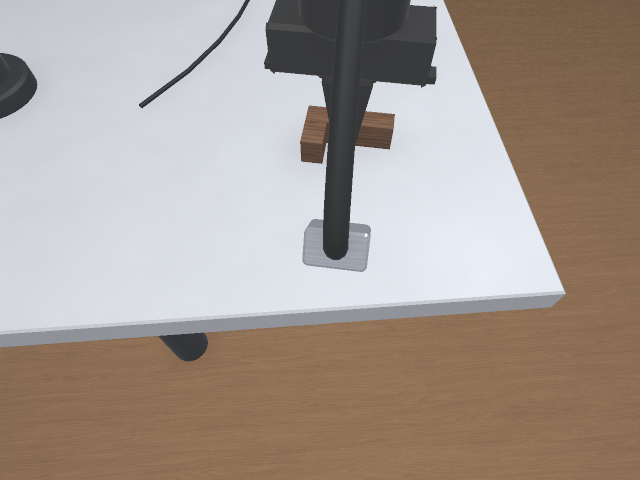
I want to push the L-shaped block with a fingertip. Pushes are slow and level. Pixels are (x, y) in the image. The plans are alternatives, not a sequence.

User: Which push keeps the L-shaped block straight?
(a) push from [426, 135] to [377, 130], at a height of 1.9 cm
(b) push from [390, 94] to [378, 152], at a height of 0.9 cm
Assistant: (a)

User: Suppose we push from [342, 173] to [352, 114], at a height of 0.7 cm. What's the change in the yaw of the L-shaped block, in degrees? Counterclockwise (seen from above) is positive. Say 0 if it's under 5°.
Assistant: 26

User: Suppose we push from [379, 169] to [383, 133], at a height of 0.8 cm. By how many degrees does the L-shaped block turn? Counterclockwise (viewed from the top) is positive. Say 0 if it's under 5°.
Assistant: 15

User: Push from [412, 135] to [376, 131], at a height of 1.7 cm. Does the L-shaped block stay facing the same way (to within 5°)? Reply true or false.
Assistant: true

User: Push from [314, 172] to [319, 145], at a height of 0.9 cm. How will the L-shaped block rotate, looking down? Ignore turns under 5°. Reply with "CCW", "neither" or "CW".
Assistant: CW

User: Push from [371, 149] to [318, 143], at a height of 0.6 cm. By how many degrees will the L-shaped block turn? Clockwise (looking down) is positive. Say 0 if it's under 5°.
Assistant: 6

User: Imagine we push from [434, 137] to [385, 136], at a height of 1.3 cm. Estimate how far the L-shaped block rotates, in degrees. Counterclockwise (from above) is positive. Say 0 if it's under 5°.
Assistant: 0

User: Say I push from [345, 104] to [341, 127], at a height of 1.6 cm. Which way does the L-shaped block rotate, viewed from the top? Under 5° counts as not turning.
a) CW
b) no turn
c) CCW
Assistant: b
